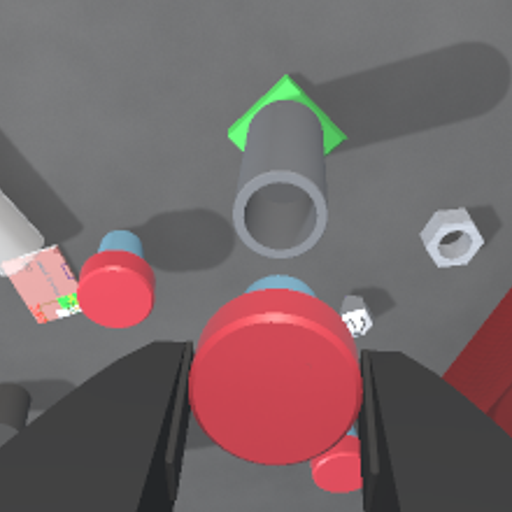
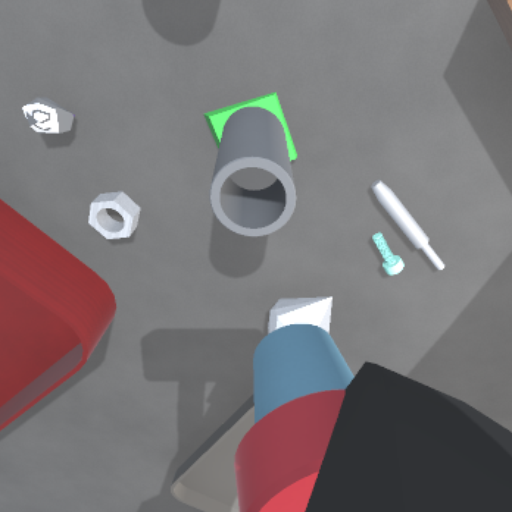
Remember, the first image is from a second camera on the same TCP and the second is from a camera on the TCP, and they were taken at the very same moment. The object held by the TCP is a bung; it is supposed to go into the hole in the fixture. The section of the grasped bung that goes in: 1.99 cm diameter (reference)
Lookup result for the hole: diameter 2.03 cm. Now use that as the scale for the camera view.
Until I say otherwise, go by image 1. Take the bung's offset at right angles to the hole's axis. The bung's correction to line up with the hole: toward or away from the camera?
Away
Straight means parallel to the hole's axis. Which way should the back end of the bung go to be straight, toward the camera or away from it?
Away from the camera, by 8.4°.
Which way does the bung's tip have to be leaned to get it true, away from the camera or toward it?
Toward
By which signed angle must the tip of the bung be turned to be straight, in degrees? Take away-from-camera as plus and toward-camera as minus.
-8.4°
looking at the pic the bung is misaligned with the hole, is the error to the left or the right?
to the right
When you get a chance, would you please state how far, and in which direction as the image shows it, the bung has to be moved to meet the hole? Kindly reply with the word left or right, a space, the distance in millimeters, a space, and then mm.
left 1 mm
